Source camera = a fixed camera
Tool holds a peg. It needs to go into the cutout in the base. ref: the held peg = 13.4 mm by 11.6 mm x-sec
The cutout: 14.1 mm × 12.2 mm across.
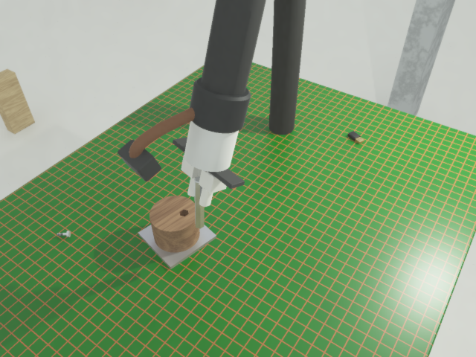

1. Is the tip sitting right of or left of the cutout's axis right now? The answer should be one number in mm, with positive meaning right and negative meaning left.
19
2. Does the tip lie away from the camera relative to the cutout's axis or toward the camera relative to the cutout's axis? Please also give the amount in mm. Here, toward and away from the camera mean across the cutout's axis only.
Toward, 36 mm
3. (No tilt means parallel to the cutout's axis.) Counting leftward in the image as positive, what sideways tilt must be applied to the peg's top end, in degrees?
4°
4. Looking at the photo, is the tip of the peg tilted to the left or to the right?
To the left.
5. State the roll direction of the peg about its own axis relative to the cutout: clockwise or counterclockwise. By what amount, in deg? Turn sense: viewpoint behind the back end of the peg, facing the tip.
Can't tell exactly from this view: probably between 6° clockwise and 28° counterclockwise. A closer look or another angle would help.
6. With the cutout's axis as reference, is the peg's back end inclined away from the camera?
Yes
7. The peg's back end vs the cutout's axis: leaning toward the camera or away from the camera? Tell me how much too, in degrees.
Away, 2°
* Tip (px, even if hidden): (199, 225)
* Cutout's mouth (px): (184, 212)
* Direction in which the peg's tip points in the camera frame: [-0.05, 0.76, 0.65]
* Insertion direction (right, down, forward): [0.01, 0.73, 0.68]
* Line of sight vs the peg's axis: 43°
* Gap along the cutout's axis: 10 mm
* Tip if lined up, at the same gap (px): (183, 208)
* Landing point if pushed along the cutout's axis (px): (200, 230)
